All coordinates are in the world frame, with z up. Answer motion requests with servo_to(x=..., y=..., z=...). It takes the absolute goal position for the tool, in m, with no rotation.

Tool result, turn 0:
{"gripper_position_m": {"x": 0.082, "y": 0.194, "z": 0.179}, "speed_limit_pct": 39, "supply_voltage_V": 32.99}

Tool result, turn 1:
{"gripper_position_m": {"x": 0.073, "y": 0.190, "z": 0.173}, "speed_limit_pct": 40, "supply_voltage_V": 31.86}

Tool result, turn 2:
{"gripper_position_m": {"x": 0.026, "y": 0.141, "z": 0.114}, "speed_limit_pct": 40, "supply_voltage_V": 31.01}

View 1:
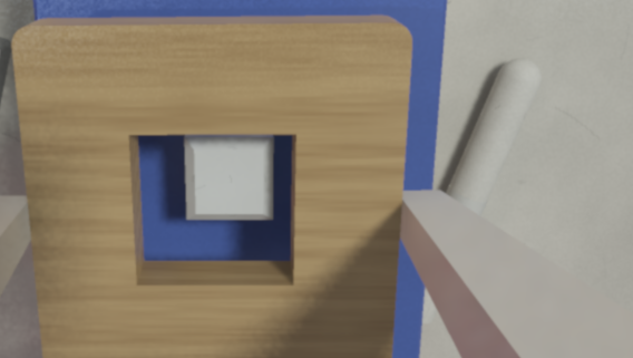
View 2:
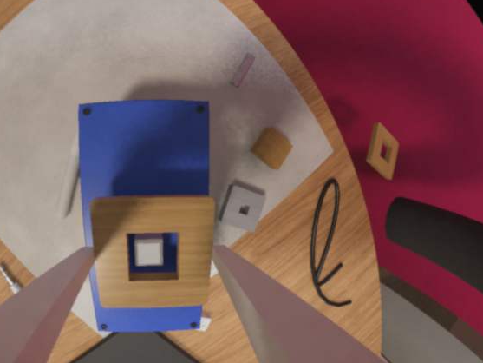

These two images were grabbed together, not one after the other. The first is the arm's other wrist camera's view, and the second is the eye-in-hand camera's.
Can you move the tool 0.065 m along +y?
servo_to(x=0.026, y=0.206, z=0.114)
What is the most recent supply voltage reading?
31.01 V
